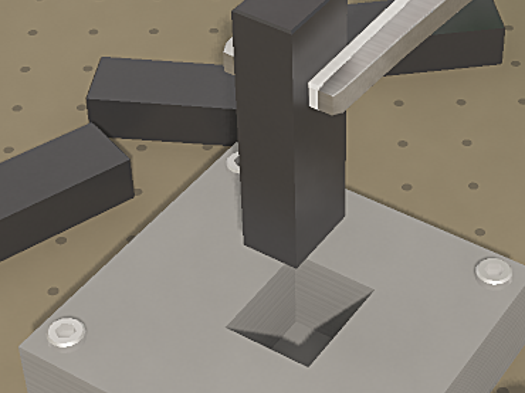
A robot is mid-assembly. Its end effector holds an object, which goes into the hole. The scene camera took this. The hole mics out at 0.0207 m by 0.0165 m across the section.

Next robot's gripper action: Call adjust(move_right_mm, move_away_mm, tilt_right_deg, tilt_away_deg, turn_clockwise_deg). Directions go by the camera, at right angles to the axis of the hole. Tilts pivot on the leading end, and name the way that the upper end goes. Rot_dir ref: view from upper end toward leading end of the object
adjust(0.8, -0.5, 0, 0, 0)
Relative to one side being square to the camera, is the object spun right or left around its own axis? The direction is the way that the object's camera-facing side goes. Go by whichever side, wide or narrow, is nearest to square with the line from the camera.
left
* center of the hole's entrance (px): [301, 308]
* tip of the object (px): [295, 232]
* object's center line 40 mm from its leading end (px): [290, 30]
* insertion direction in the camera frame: [-0.04, 0.75, 0.66]
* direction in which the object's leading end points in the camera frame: [-0.04, 0.75, 0.66]
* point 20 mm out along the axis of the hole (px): [299, 222]
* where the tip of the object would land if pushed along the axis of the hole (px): [296, 306]
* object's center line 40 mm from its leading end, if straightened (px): [290, 30]
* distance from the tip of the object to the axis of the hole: 0.9 mm
